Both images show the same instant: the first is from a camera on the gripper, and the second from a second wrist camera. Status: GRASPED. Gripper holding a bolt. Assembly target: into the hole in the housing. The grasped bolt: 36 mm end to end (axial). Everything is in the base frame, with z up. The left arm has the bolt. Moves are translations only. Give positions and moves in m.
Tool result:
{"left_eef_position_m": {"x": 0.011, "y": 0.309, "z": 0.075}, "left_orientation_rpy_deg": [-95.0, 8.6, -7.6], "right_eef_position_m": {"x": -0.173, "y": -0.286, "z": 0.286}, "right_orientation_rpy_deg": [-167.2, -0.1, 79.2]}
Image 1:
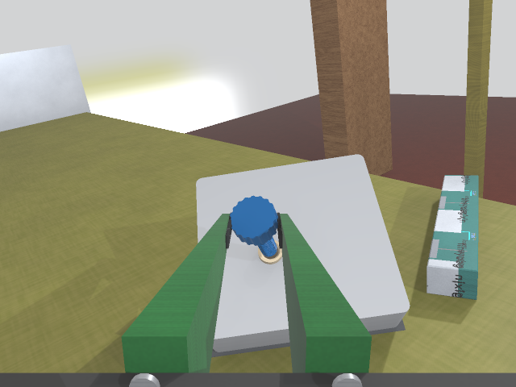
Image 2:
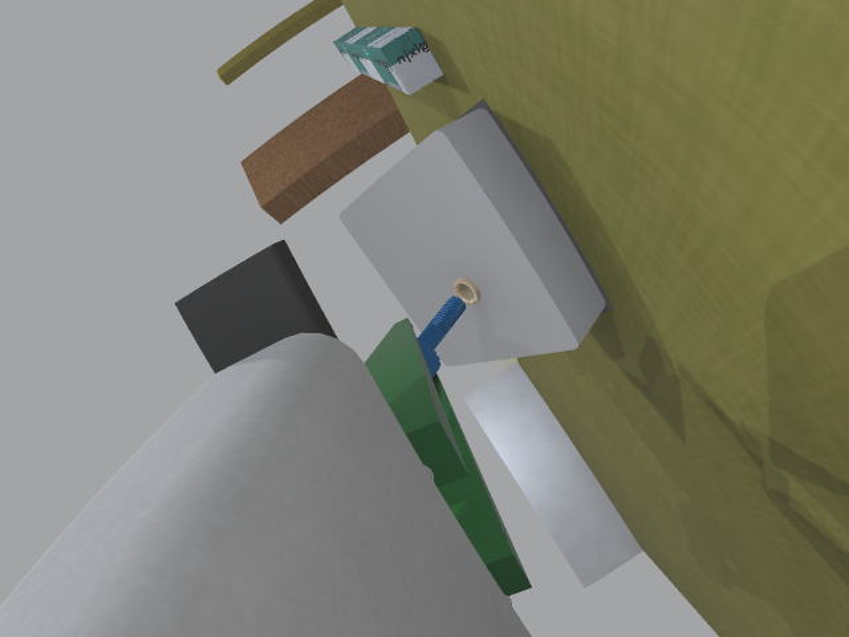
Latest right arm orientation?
[-167.2, -0.1, 79.2]
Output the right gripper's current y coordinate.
-0.286 m
